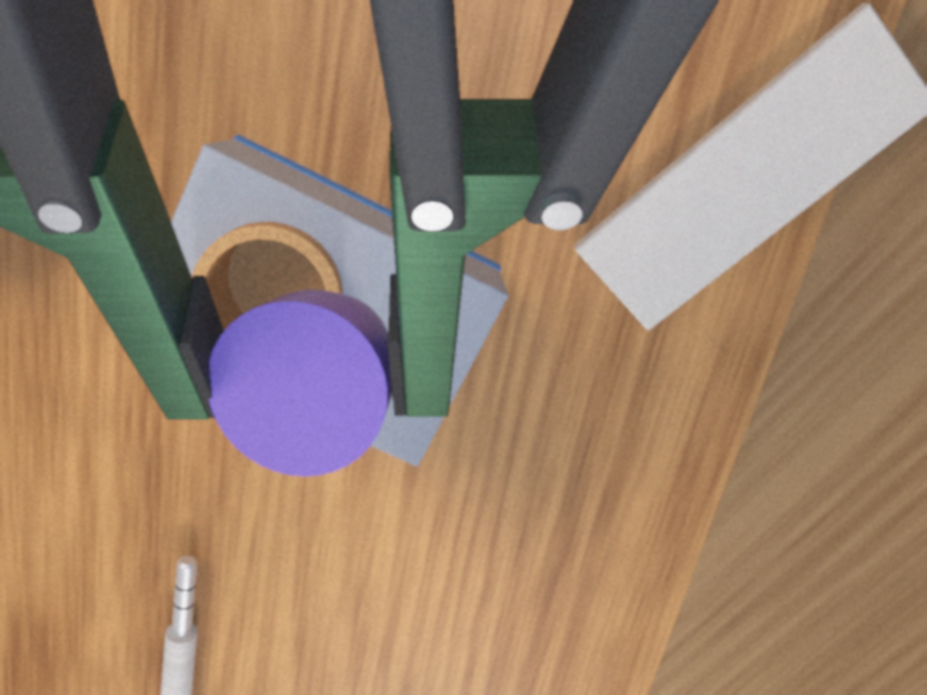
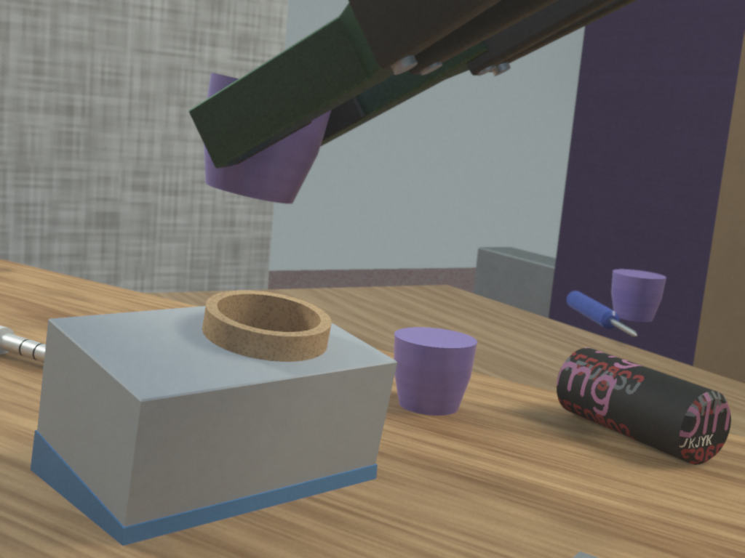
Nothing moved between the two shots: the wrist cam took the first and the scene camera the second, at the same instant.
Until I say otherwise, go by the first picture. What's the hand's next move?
Swing the held component's rear end 8° right, pivoting on its leading end. Move the held component 19.4 mm left and 1.3 mm up in the image. Then slide it straight in.
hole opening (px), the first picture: (264, 300)
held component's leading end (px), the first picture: (335, 347)
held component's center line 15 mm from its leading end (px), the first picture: (313, 372)
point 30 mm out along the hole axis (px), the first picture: (234, 335)
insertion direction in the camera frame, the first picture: [-0.03, -0.27, 0.96]
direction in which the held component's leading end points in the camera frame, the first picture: [0.10, -0.27, 0.96]
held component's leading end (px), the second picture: (249, 192)
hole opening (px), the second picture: (269, 312)
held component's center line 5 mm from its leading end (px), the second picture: (254, 172)
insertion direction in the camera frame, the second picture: [-0.19, 0.94, 0.28]
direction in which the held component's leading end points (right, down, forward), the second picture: [-0.23, 0.96, 0.15]
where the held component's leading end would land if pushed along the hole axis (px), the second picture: (228, 328)
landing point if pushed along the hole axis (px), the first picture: (352, 305)
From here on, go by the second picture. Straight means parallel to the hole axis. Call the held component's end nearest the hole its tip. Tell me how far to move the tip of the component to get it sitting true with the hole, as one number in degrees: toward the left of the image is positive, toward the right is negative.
-3°
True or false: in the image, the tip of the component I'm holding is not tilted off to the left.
False
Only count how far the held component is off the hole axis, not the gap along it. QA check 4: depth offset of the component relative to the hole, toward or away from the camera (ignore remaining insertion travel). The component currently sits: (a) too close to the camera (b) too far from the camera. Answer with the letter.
a
